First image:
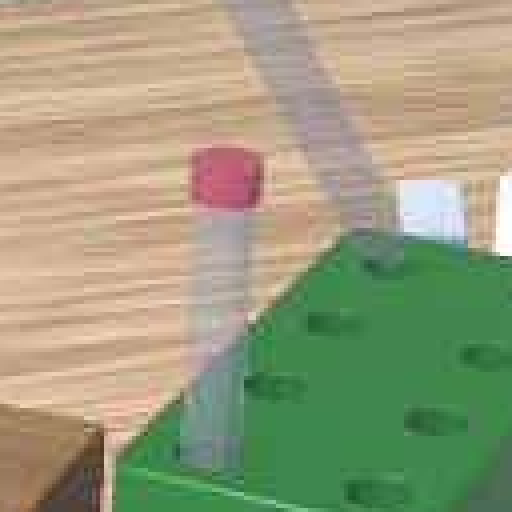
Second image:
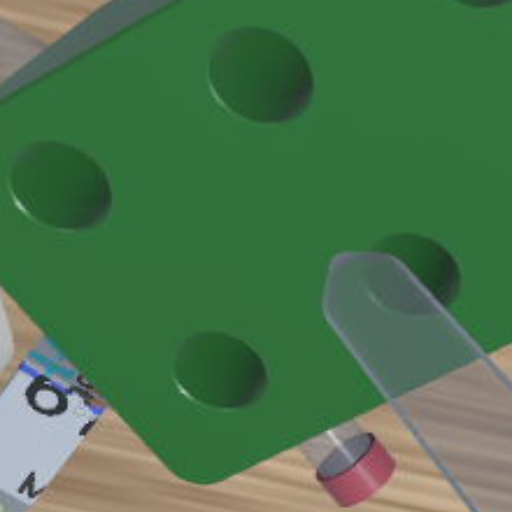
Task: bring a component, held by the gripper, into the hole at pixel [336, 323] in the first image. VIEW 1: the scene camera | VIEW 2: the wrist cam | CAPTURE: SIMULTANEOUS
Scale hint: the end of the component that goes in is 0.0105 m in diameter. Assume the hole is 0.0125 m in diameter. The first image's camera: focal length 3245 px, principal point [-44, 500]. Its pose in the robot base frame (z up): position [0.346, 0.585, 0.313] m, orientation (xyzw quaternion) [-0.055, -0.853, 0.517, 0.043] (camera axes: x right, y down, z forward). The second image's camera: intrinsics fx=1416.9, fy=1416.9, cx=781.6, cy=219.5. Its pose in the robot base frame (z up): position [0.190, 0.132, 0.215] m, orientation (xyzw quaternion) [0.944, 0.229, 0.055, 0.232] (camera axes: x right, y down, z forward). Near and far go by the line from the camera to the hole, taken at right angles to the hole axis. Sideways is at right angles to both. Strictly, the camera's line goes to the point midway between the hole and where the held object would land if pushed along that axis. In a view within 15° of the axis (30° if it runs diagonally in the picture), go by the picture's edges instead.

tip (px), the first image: [392, 263]
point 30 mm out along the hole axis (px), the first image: [347, 179]
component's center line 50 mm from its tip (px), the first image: [299, 85]
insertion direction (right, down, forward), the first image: [-0.02, 0.89, 0.46]
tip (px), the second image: [341, 263]
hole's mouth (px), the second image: [410, 276]
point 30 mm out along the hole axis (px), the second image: [348, 409]
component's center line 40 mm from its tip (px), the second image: [474, 423]
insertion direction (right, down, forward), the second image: [0.00, -0.46, 0.89]
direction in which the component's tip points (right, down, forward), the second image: [-0.55, -0.36, 0.75]
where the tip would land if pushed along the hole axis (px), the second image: [376, 201]
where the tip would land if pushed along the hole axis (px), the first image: [386, 340]
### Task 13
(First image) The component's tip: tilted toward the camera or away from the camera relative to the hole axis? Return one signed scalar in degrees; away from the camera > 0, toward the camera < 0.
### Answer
26
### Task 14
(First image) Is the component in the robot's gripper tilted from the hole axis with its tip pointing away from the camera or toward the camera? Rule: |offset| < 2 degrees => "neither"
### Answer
away
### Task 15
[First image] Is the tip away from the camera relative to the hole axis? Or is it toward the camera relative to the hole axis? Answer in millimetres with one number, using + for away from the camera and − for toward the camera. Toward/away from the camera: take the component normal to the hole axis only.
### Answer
-6.0
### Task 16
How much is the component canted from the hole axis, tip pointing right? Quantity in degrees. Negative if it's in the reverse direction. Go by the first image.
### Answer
23
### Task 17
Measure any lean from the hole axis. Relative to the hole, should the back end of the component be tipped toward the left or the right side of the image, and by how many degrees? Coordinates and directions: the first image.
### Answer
Toward the right side, 23 degrees
